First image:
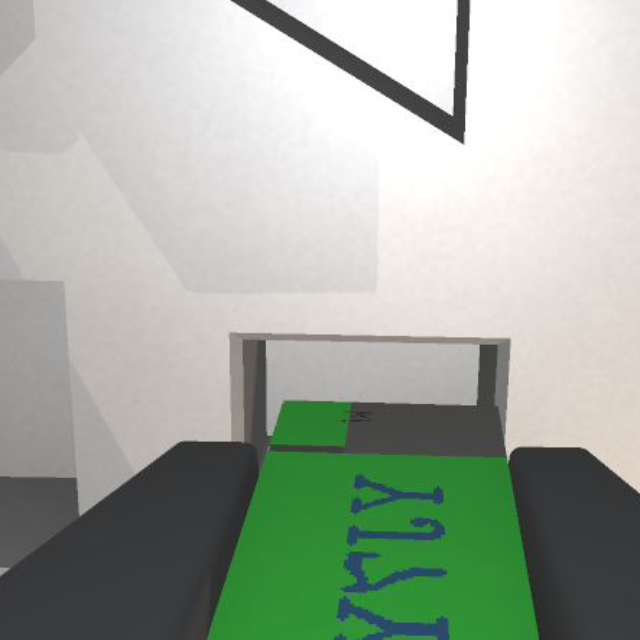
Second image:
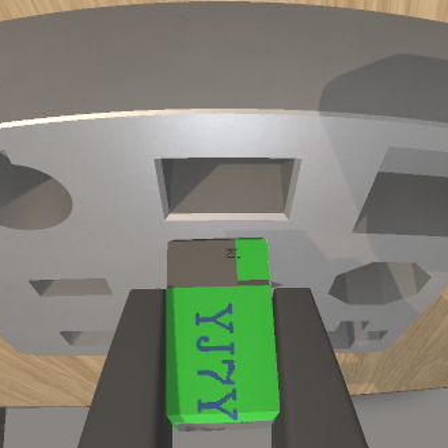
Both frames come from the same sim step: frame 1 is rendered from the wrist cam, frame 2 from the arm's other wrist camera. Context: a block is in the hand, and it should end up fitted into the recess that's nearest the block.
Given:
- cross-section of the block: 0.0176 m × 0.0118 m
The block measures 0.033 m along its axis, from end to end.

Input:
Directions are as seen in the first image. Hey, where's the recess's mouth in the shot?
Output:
x=368, y=435

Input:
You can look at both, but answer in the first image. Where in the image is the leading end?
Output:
x=389, y=462

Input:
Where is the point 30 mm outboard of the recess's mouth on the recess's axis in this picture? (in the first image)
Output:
x=357, y=633

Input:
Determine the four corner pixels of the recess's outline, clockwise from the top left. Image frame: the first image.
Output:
x=240, y=343, x=498, y=348, x=489, y=523, x=243, y=519

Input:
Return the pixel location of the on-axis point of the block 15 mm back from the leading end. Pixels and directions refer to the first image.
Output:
x=383, y=563

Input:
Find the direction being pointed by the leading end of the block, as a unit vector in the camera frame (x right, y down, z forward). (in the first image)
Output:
[0.00, -0.27, 0.96]

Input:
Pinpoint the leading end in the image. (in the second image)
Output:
x=217, y=251

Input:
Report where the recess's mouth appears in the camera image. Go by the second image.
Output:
x=227, y=191

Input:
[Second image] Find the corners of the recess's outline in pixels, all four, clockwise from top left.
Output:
x=160, y=162, x=295, y=162, x=284, y=217, x=169, y=218

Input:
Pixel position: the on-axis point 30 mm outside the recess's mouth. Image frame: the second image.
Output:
x=229, y=337

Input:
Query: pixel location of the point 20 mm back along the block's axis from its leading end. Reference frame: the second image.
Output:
x=220, y=353

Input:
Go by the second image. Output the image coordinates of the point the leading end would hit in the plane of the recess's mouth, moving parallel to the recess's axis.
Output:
x=217, y=201

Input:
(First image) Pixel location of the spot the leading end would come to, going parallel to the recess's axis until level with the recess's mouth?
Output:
x=390, y=405

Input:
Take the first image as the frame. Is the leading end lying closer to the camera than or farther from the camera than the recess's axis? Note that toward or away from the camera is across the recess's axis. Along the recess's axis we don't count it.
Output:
Closer

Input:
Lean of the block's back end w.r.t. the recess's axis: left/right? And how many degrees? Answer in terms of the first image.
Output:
1° left

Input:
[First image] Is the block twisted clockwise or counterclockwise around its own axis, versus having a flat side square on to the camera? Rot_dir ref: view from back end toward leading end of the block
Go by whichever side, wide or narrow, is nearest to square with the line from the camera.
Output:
Counterclockwise

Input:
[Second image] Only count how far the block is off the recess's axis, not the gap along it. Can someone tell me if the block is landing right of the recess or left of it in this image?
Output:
It's landing left of it.

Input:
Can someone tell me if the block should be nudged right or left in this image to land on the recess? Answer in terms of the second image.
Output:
It should be nudged right.

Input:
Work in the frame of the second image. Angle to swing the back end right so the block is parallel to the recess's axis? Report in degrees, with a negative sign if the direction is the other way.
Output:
-1
